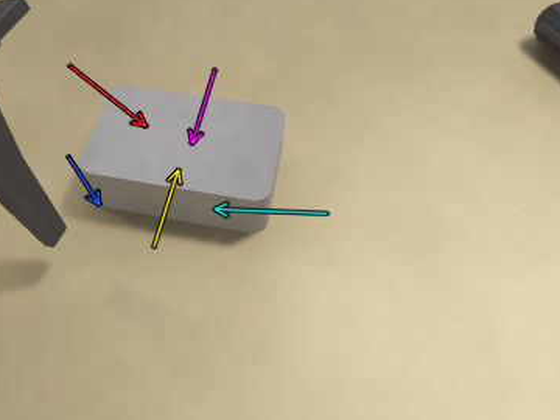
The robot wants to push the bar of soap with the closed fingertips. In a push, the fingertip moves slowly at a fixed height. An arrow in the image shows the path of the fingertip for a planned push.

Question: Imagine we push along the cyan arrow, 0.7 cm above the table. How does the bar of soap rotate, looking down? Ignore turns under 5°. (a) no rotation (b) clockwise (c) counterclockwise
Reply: b
